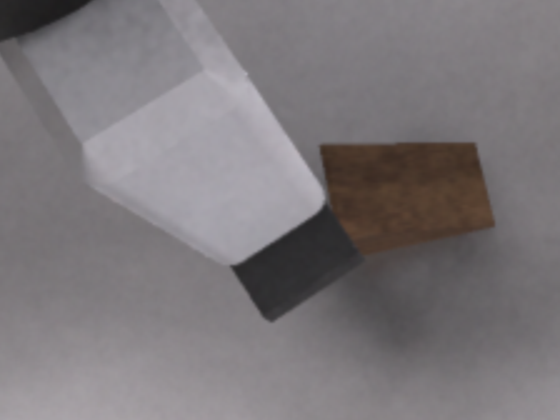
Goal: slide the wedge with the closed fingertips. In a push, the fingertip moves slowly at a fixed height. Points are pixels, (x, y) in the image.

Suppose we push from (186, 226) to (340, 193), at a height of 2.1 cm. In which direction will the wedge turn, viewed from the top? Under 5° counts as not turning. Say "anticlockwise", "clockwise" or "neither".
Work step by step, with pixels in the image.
In the image, it goes mostly right.
The center of mass is at (393, 196). Projected to the push's height, it's at (388, 183).
The push's line passes through the center of mass.
Pushing right, through the center of mass, slides it with almost no turn.
Answer: neither
